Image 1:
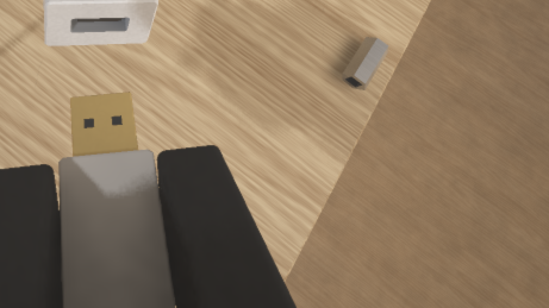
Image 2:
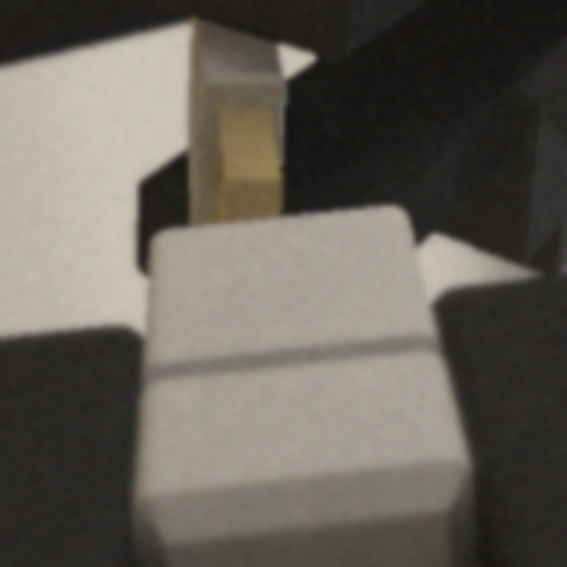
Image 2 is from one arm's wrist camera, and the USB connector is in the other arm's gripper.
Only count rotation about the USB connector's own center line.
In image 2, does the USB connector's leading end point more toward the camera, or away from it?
Toward
